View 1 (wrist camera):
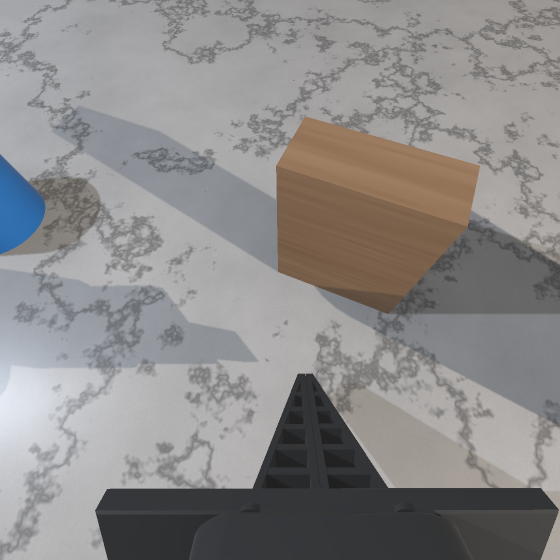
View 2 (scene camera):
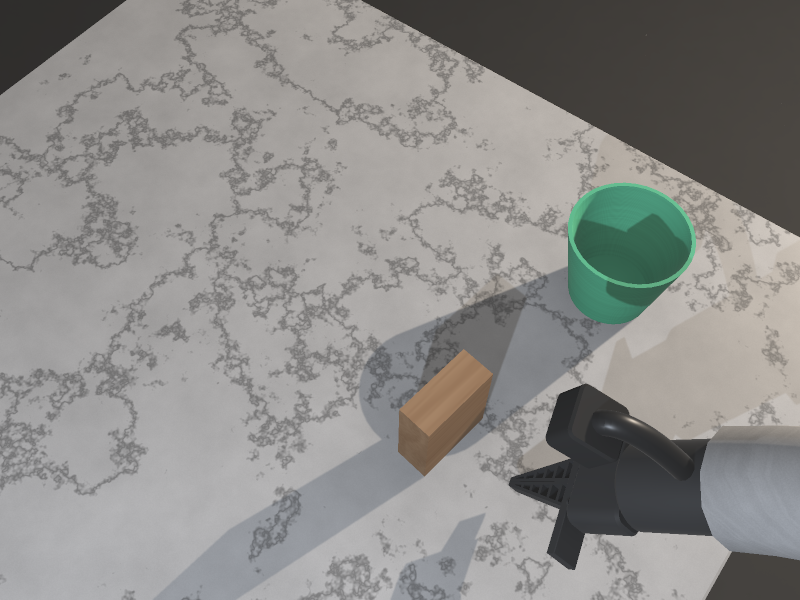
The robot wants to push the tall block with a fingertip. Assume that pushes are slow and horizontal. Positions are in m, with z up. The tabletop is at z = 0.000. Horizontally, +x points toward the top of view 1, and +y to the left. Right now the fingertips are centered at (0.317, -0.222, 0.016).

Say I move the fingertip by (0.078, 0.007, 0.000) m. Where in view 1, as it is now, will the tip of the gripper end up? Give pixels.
(287, 227)

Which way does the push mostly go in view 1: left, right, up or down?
up

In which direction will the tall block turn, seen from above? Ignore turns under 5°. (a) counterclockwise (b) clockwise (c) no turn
b
